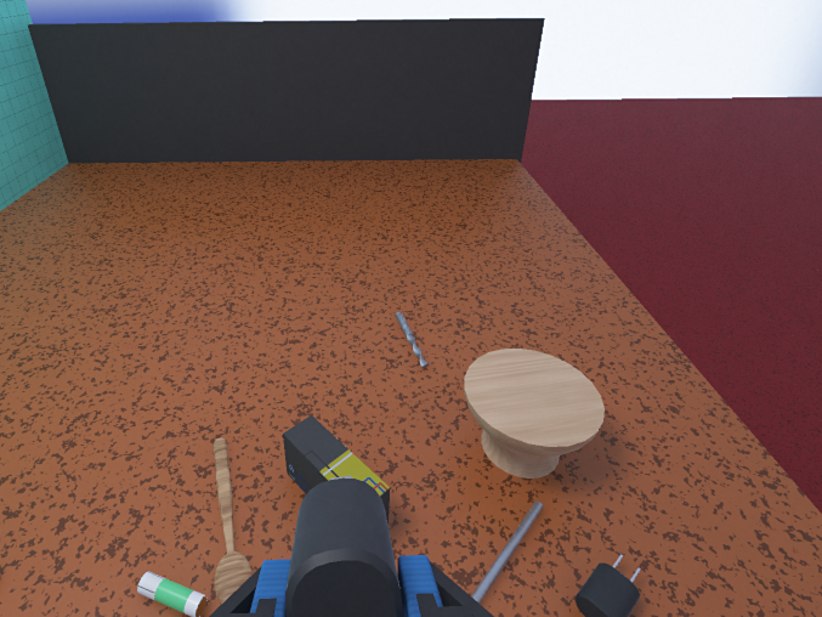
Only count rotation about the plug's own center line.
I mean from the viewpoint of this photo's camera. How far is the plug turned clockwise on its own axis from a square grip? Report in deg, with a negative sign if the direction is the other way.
-6
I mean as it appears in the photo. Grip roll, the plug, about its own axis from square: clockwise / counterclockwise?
counterclockwise
